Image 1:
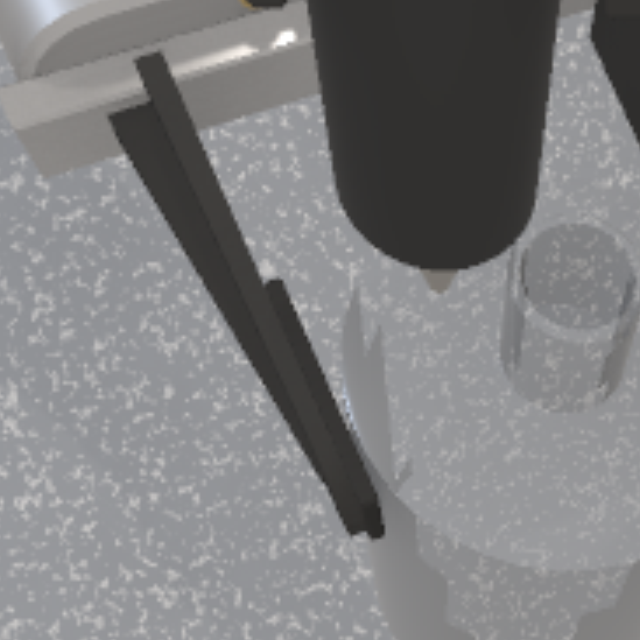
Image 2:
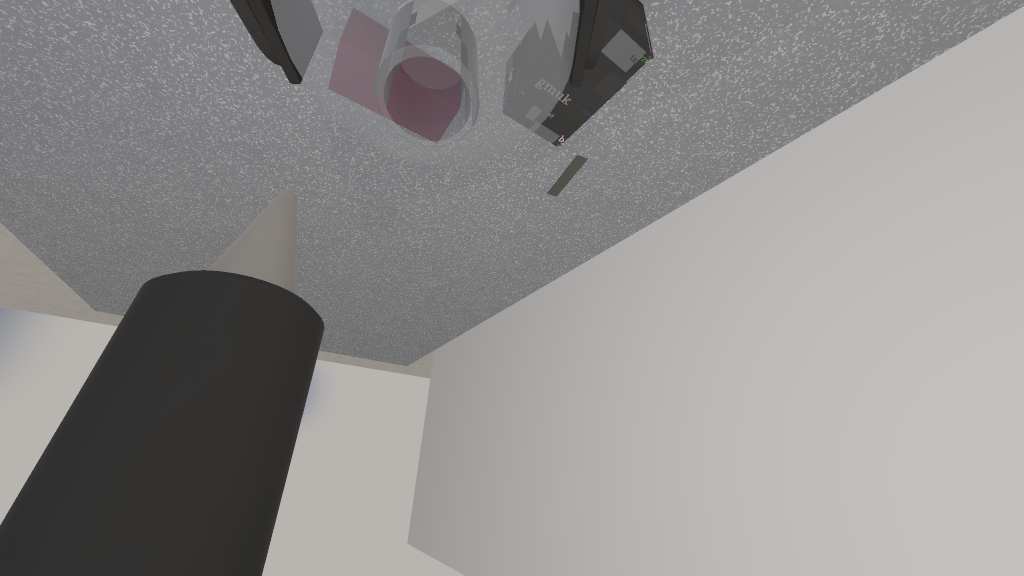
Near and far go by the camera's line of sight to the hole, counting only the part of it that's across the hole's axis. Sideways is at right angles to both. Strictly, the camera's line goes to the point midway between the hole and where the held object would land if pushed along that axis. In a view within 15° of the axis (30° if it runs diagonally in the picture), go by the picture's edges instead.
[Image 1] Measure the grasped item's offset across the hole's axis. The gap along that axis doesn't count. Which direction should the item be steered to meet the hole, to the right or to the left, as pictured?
It should be steered to the right.

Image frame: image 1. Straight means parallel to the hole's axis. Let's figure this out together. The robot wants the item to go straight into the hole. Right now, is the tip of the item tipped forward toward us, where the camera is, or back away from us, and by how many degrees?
Back away from us, 3 degrees.

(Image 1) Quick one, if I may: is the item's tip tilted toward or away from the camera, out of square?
Away

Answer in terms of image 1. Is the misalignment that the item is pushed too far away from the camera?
No

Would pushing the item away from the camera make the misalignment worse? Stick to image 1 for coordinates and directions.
No
